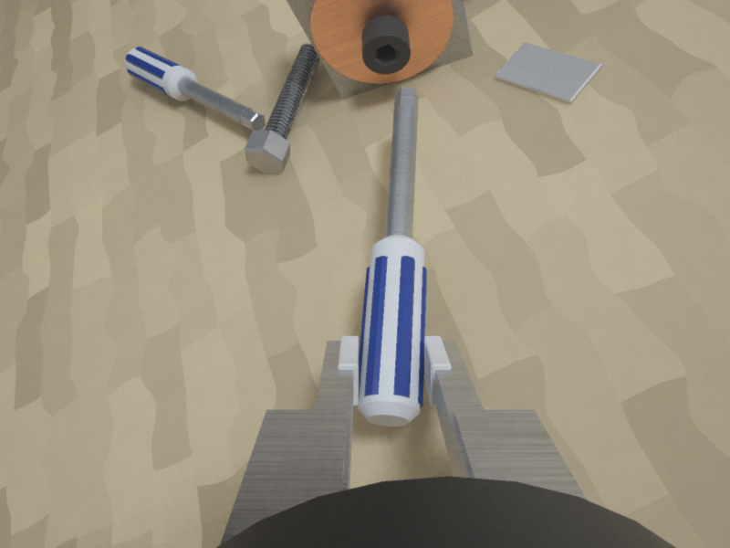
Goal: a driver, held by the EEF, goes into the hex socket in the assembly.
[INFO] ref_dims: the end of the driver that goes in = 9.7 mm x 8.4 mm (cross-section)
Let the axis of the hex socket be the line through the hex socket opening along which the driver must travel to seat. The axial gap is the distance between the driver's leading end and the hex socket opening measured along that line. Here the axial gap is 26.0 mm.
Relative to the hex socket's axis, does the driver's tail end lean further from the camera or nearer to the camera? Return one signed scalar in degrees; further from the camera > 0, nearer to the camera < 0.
1
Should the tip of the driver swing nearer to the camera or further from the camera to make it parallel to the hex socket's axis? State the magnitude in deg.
further, 1°
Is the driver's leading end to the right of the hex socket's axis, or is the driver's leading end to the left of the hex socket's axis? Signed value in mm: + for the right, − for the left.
7
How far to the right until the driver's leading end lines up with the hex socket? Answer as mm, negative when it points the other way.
-7
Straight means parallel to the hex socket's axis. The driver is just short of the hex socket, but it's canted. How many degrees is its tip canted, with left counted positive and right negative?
-6°
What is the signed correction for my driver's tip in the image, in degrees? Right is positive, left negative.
-6°
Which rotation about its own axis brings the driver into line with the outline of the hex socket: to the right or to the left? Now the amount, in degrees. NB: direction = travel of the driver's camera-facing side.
left, 22°
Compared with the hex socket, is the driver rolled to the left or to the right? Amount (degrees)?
right, 22°
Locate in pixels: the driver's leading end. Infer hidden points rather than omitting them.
[406, 94]
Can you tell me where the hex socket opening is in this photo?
[386, 55]
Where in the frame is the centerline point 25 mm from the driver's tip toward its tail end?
[404, 141]
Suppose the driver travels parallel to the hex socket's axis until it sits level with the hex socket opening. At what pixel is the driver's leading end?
[403, 52]
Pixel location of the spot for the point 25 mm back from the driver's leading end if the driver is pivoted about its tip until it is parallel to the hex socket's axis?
[411, 140]
